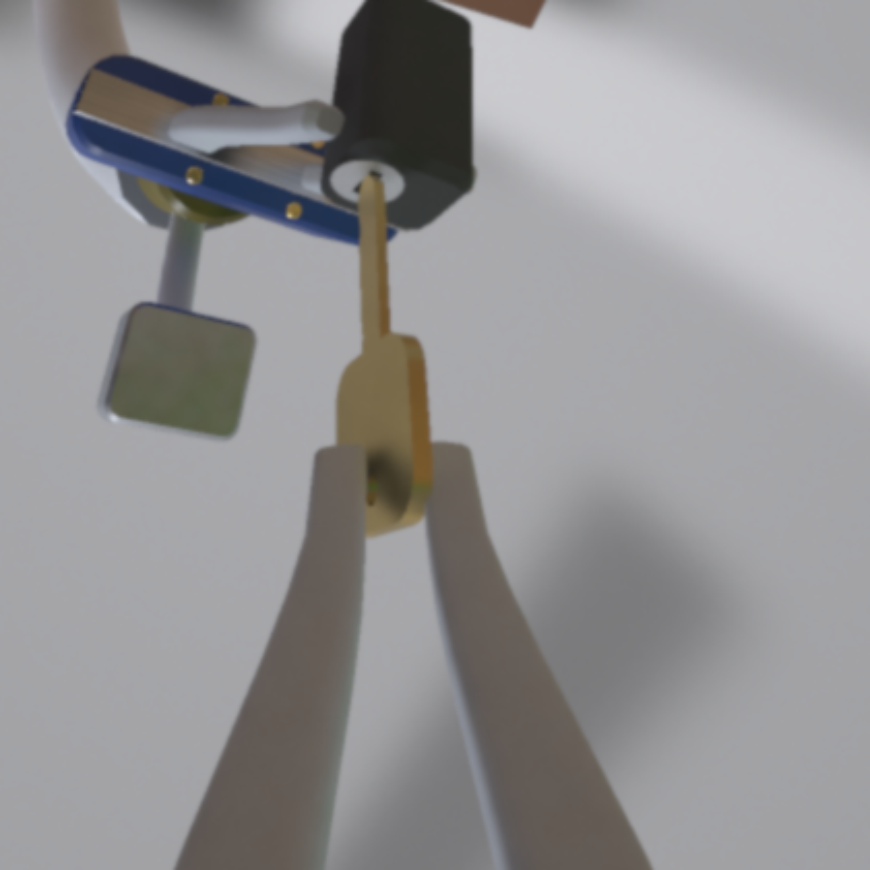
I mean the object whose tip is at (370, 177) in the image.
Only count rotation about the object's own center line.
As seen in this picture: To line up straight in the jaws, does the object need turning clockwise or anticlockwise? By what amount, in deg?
anticlockwise, 27 degrees
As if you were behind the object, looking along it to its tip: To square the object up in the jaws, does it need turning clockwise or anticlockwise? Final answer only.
anticlockwise
